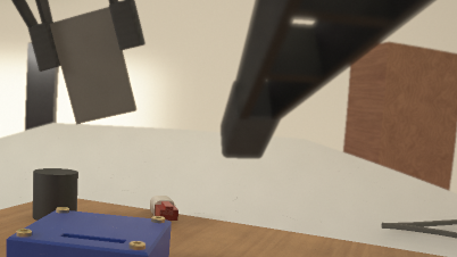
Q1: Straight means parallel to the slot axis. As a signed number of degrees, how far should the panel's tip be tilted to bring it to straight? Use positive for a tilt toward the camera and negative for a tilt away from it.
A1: +4°

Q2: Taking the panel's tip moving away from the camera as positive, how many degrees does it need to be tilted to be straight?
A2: -4°

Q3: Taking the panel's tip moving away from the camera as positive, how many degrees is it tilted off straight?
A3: 4°

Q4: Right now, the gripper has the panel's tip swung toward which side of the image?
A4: Right

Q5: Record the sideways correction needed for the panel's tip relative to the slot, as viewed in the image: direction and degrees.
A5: Left, 17°

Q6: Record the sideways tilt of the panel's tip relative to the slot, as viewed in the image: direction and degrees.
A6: Right, 17°

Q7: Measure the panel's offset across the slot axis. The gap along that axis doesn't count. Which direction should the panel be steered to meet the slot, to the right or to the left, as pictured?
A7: It should be steered to the left.

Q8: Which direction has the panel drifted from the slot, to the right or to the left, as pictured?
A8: It has drifted to the right.
